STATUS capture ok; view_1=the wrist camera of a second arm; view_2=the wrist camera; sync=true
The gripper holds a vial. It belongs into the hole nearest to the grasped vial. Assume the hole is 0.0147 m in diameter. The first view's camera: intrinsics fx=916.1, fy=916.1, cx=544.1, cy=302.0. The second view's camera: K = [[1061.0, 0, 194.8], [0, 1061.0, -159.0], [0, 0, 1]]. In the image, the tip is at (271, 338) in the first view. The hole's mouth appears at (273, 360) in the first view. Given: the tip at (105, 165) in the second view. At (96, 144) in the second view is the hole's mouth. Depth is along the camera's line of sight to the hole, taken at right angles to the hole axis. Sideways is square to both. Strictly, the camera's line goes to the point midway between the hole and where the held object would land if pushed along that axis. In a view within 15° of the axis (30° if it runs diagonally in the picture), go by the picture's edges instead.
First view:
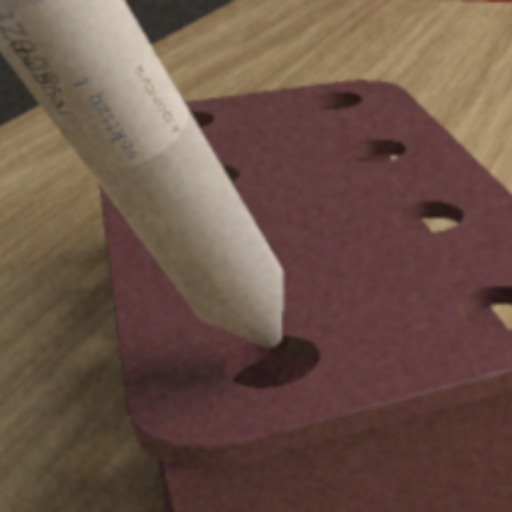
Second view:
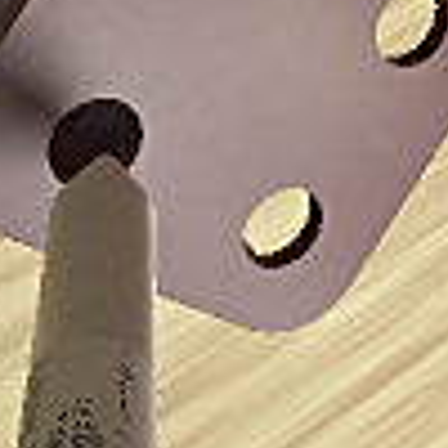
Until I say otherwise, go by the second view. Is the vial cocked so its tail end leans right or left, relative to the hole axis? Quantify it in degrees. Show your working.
Tip at (105, 165)
30 mm back along its center line: (96, 310)
If it were straight, that would be at (190, 296)
The difference has a component of 86.5 px left
At about 8.95 px/mm, that's 86.5 / 8.95 = 9.7 mm
Its tail end leans asin(9.7 / 30) = 19° that way, so its tip points right
Final answer: left, 19 degrees
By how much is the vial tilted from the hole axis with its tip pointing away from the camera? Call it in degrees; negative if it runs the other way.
10
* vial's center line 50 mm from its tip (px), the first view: (99, 78)
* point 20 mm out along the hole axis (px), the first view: (252, 250)
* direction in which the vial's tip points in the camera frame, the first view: [0.17, 0.63, 0.76]
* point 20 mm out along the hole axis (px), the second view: (146, 221)
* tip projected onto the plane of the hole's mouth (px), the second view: (94, 148)
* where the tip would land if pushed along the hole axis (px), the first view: (275, 362)
